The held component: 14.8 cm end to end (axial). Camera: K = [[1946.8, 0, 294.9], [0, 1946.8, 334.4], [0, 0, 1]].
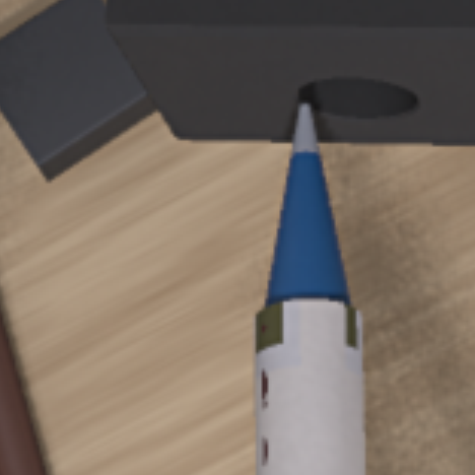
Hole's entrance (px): (357, 100)
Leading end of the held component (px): (304, 106)
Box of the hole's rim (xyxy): [297, 79, 417, 121]
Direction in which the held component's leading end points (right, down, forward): [-0.01, -0.94, 0.34]
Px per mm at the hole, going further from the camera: 4.7
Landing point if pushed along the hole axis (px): (306, 85)
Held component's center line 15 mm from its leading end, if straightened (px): (290, 304)
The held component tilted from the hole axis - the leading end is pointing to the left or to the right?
Left
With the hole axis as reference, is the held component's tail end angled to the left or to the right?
Right
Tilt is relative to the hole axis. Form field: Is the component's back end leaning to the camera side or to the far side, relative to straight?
The back end leans 7° to the camera side.
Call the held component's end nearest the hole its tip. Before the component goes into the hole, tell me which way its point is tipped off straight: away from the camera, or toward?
Away
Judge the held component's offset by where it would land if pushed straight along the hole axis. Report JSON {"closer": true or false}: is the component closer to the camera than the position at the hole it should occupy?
{"closer": true}
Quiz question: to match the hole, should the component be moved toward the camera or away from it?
Away from it
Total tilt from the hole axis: 8°
